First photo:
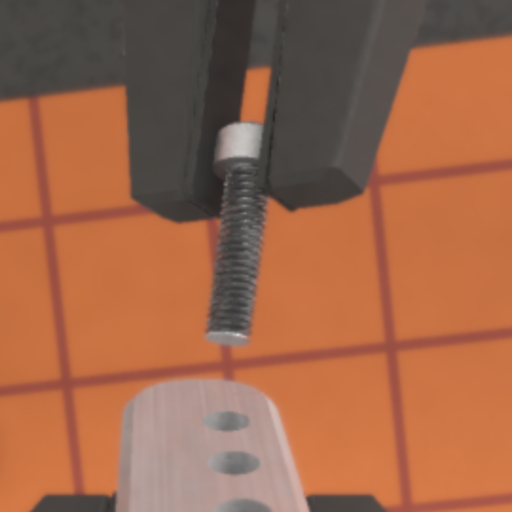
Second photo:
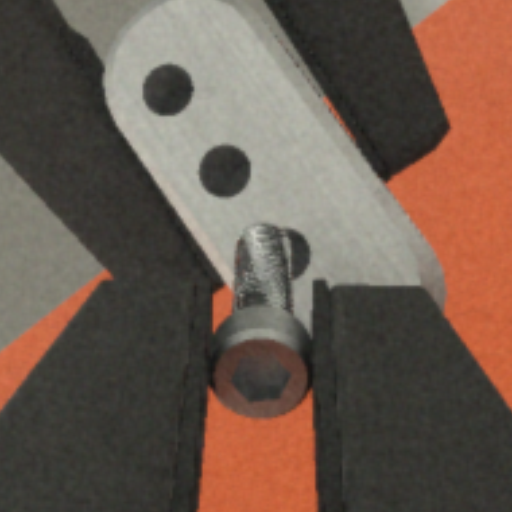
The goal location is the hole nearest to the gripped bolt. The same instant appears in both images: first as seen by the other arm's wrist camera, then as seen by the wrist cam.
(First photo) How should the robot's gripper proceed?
Tilt the gripped bolt's rear end 7° left and 32° closer to the camera, pivoting on its tip. Then slide it straight in.

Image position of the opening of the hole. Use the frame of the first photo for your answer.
(226, 421)

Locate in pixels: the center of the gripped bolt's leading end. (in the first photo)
(227, 340)

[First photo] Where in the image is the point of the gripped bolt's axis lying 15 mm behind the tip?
(245, 200)

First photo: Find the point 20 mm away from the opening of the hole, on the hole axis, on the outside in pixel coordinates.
(228, 233)

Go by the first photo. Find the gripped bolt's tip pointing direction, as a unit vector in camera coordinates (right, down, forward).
[-0.13, 0.99, -0.08]

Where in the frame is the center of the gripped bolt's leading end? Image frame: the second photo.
(263, 246)

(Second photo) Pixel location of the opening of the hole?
(283, 254)

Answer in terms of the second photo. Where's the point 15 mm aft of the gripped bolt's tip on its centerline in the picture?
(261, 331)

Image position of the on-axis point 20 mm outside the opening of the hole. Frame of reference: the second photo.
(235, 234)

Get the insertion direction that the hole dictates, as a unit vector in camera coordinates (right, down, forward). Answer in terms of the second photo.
[0.22, 0.07, 0.97]

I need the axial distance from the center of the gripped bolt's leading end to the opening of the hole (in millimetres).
9.1

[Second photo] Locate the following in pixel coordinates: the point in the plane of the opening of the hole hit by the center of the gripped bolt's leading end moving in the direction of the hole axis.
(283, 254)

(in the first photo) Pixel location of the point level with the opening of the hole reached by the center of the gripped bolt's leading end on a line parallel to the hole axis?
(226, 421)

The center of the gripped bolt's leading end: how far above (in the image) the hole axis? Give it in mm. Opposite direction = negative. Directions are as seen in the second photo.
0.0

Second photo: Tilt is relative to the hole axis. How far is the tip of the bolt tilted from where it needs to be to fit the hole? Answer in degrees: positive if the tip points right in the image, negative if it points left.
-10°
